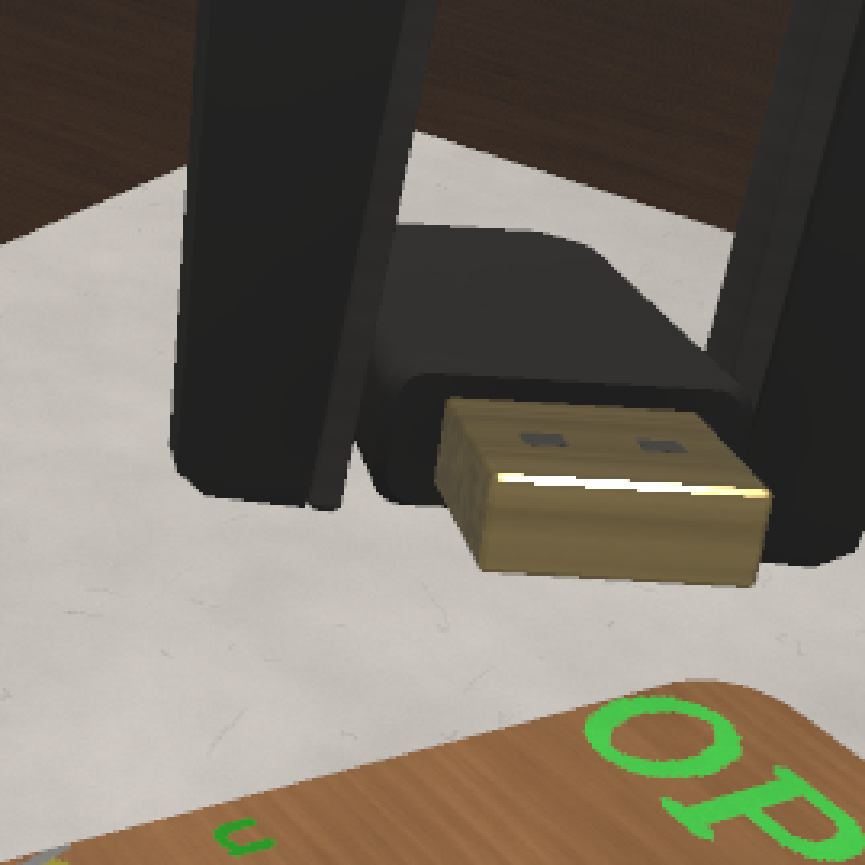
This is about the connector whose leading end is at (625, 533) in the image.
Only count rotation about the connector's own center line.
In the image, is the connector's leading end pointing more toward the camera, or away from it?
toward
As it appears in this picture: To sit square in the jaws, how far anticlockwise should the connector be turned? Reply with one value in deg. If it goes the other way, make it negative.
-4
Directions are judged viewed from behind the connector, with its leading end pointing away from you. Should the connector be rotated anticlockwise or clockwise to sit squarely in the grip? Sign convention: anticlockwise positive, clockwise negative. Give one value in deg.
4
